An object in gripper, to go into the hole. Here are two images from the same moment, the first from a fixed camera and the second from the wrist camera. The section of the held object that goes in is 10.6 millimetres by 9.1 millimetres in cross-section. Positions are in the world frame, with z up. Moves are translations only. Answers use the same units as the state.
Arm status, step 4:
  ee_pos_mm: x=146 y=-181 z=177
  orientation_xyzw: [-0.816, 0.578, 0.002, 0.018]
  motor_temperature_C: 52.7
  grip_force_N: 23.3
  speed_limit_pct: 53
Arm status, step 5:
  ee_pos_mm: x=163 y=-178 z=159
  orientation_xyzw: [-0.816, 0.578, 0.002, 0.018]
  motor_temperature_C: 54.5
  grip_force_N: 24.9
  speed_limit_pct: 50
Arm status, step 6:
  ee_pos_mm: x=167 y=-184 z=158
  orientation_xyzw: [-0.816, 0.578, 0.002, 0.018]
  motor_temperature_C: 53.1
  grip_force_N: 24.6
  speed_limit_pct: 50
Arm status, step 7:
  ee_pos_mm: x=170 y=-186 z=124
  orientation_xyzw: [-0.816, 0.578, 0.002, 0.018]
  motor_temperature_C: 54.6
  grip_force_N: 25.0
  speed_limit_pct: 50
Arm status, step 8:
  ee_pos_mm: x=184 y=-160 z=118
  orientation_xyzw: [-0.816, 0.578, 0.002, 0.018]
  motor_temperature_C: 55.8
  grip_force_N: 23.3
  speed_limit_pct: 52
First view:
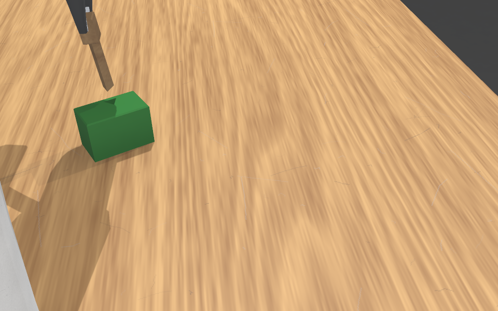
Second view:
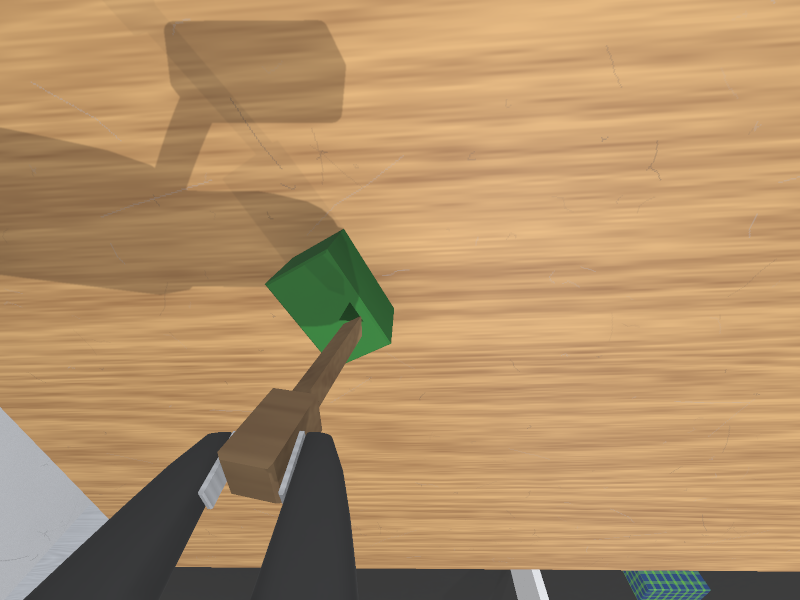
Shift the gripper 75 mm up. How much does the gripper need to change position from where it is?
x=0 y=0 z=75

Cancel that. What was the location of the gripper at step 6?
x=167 y=-184 z=158

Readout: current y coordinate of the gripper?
-160 mm
